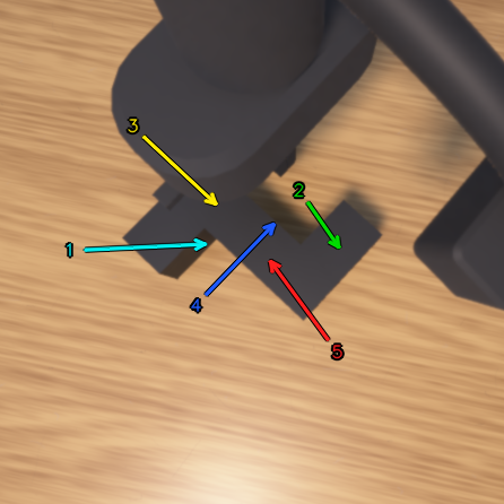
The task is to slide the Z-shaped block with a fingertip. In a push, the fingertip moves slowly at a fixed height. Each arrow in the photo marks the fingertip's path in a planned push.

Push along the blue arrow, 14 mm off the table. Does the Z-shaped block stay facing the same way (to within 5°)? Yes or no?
Yes
